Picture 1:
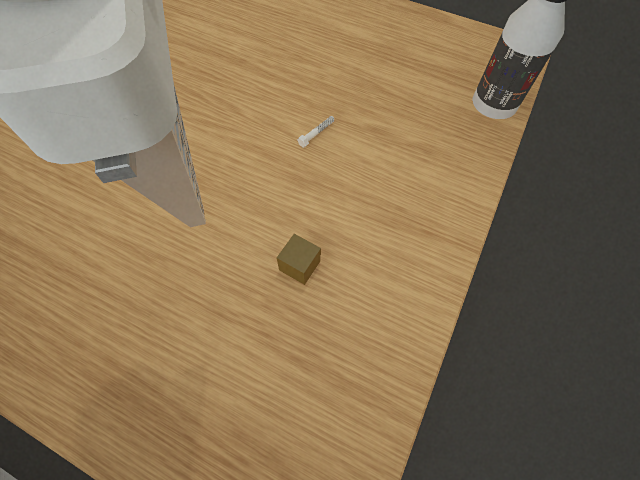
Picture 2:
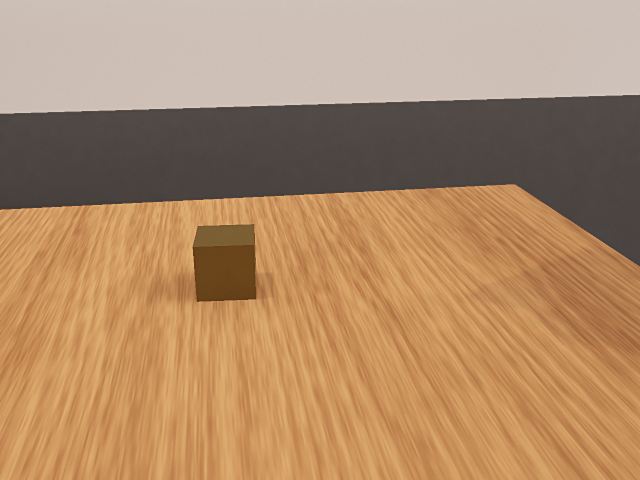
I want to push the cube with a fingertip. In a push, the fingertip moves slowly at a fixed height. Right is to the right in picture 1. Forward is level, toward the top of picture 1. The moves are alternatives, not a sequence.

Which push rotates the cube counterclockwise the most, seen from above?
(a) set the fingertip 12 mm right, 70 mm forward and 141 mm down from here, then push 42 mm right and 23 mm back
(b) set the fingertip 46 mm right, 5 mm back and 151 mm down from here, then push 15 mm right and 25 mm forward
(b)
